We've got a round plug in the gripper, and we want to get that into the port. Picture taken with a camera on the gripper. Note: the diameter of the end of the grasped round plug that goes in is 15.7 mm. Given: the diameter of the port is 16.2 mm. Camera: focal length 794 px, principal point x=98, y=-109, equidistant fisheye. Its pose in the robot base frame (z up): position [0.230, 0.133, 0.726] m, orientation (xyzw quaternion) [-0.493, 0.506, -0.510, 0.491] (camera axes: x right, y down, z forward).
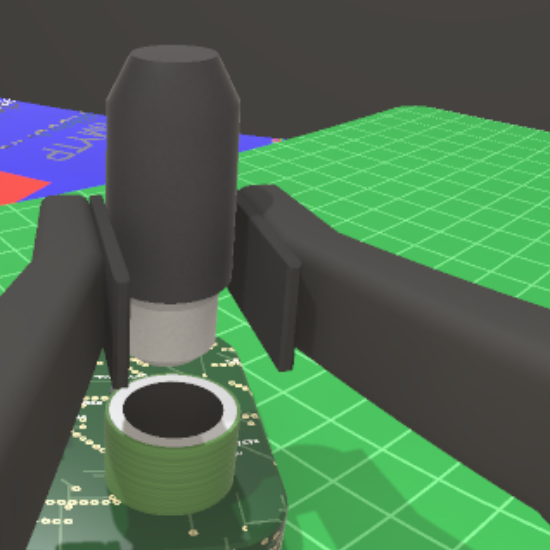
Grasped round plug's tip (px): x=165, y=348
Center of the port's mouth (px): x=173, y=408
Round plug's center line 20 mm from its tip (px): x=169, y=239
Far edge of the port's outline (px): x=174, y=381
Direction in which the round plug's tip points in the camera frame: [-0.01, 1.00, 0.00]
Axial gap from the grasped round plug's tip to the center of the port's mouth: 10.3 mm
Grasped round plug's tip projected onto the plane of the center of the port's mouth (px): x=162, y=398
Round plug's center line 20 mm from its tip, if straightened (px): x=169, y=239
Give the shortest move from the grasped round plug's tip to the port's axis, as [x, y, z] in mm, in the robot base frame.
[-3.2, -1.3, 0.0]
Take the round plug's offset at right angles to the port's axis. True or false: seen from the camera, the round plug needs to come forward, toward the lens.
True
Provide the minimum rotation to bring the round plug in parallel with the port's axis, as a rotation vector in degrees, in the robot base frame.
[0, 0, 0]
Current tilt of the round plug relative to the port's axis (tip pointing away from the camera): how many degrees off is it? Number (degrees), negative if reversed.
0
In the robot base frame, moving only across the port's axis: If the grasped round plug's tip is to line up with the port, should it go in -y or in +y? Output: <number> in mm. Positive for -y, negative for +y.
1.3
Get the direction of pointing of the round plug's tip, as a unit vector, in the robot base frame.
[0.00, 0.00, -1.00]
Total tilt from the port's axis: 0°
